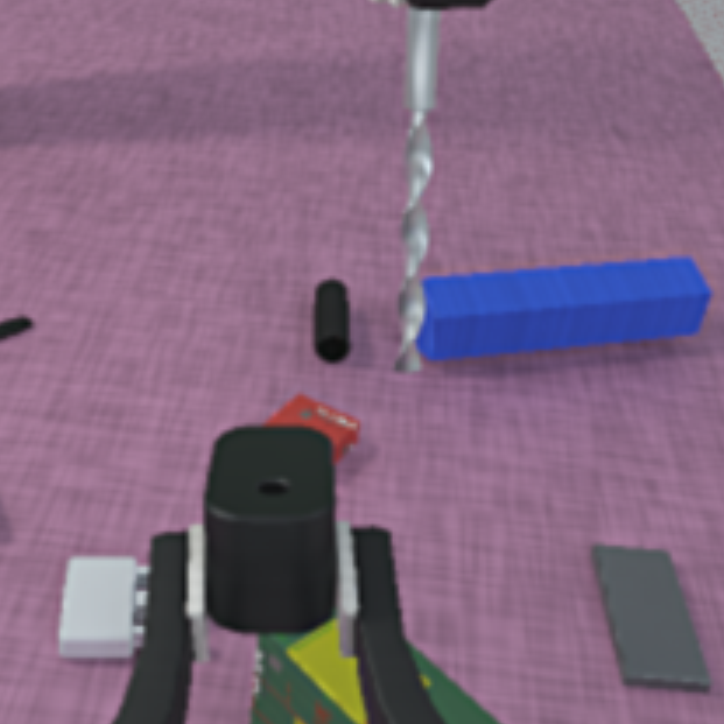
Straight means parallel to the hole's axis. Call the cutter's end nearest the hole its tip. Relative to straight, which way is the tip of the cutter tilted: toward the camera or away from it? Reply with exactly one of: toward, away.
away

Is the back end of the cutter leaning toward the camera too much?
Yes

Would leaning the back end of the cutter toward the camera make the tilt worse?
Yes

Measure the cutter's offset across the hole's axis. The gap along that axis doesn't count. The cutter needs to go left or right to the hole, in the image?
Left

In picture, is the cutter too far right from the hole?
Yes

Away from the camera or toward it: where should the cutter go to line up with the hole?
Toward it
